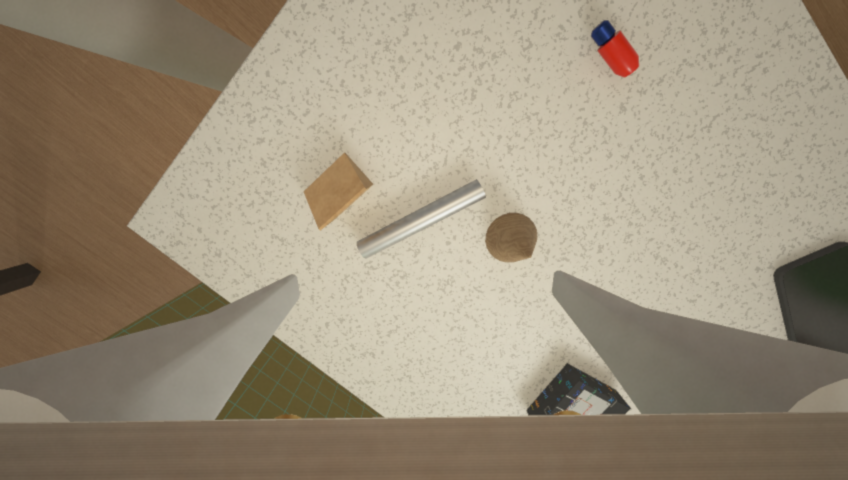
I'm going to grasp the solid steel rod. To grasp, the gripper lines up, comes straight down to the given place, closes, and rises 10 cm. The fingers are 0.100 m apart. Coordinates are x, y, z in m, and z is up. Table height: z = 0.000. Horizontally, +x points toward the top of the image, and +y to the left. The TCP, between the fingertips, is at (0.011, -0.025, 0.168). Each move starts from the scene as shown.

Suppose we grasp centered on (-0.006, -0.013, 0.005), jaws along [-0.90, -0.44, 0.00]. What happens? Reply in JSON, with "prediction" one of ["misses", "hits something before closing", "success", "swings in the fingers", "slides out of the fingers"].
{"prediction": "success"}

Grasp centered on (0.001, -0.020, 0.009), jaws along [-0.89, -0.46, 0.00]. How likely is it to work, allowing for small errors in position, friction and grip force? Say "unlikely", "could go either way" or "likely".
likely

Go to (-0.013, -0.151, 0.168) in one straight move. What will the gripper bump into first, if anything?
Nothing

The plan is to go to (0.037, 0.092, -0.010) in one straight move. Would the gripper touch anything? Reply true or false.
true
